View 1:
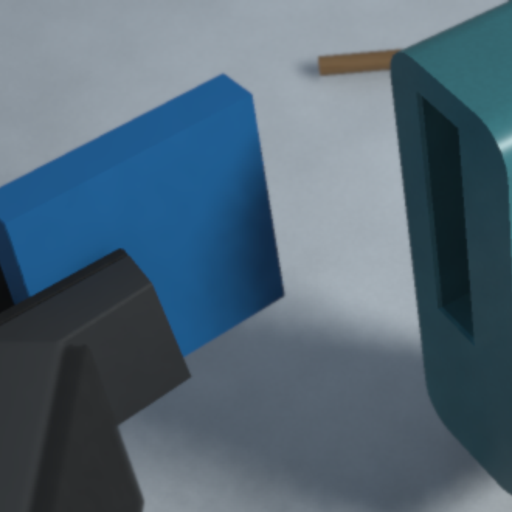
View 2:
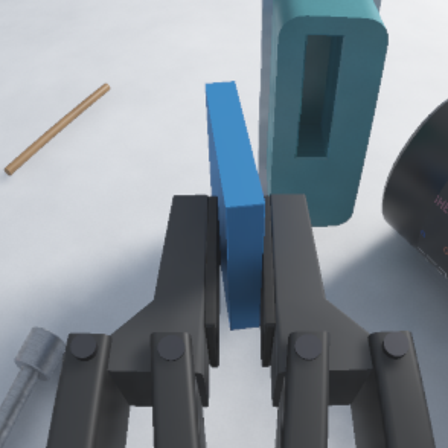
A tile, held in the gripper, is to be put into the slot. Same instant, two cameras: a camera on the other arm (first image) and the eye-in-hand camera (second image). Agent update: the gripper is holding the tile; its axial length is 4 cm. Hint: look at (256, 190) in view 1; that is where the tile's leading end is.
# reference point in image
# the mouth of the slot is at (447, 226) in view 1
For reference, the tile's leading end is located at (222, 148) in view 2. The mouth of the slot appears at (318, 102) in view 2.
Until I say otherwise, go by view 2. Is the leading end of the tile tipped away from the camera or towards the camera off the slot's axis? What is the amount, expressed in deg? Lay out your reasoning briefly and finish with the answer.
If it were straight, the tile would be seen about 41° from end-on
It's seen about 39° from end-on
Its rear end leans 41 - 39 = 2° towards the camera, so its leading end points away from the camera
=> Away, 2°
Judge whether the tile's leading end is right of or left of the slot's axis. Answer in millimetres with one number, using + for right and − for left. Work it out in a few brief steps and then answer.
Leading end at (222, 148), slot at (318, 102)
Gap along the axis ≈ 17.6 mm
Pushed straight in, it lands at (223, 106)
Its miss has a component of 95.5 px left
Scale that way ≈ 3.69 px/mm
Offset = 95.5 / 3.69 = 25.9 mm
=> -25.9
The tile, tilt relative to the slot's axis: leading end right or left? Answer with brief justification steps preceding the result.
Leading end at (222, 148)
30 mm back along its center line: (238, 238)
If it were straight, that would be at (219, 243)
The difference has a component of 19.0 px right
At about 4.75 px/mm, that's 19.0 / 4.75 = 4.0 mm
Its rear end leans asin(4.0 / 30) = 8° that way, so its leading end points left
=> Left
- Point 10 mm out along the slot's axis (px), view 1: (390, 255)
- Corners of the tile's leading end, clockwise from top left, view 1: (224, 72), (253, 93), (285, 295), (260, 274)
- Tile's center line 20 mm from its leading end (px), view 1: (147, 252)
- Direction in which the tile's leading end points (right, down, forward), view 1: [0.73, -0.53, 0.43]
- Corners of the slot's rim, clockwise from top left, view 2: (307, 35), (343, 37), (326, 158), (296, 158)
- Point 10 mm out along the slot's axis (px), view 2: (322, 125)
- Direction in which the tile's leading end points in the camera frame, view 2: [-0.14, -0.75, 0.65]
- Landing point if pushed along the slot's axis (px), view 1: (354, 144)
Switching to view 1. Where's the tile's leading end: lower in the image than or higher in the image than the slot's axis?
Higher
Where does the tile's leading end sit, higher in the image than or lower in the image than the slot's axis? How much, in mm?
Higher, 17.0 mm
